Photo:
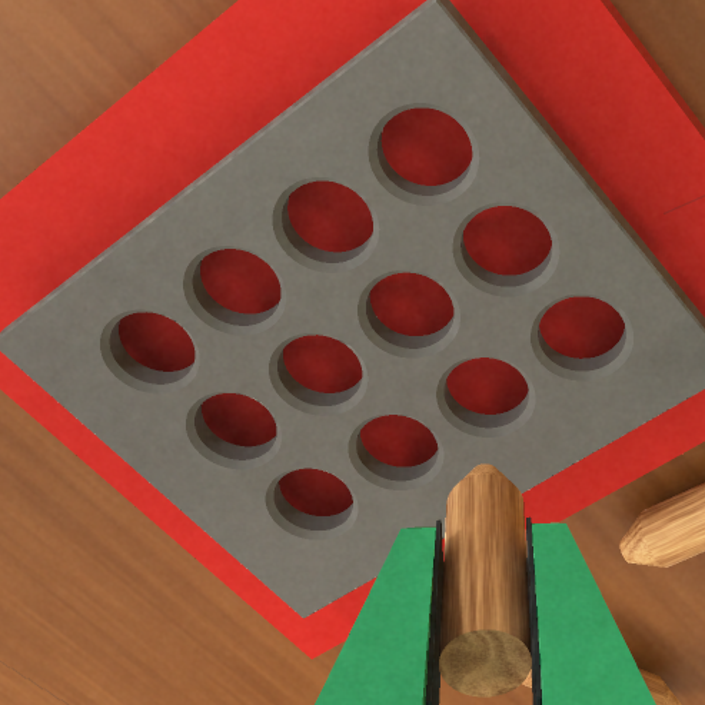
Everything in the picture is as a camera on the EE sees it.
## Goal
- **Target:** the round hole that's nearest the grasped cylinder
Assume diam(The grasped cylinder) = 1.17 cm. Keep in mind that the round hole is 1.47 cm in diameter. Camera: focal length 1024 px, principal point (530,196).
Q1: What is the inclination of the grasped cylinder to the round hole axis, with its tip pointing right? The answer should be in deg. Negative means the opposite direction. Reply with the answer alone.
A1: -5

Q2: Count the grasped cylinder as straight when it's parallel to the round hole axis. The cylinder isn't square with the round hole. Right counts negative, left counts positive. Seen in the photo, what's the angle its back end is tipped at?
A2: -5°

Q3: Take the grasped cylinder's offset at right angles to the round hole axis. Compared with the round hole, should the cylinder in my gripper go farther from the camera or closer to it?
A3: It should go closer to the camera.

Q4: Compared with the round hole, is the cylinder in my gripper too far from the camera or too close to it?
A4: It's too far from the camera.

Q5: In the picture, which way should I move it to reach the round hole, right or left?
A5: left

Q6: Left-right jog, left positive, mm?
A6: 1.5 mm

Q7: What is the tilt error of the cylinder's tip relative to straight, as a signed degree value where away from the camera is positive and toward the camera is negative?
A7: +2°

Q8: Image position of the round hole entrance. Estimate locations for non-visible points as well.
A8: (485,397)

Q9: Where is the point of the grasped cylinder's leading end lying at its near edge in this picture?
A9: (486,463)

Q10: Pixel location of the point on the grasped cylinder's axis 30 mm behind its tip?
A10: (485,625)

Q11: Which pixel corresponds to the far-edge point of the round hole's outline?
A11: (481,431)

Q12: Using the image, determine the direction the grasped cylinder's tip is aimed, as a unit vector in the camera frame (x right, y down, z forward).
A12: [-0.04, -0.41, 0.91]

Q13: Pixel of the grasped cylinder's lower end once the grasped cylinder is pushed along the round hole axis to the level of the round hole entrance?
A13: (492,412)

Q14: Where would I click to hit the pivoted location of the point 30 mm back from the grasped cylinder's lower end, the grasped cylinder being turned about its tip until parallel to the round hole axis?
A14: (466,628)
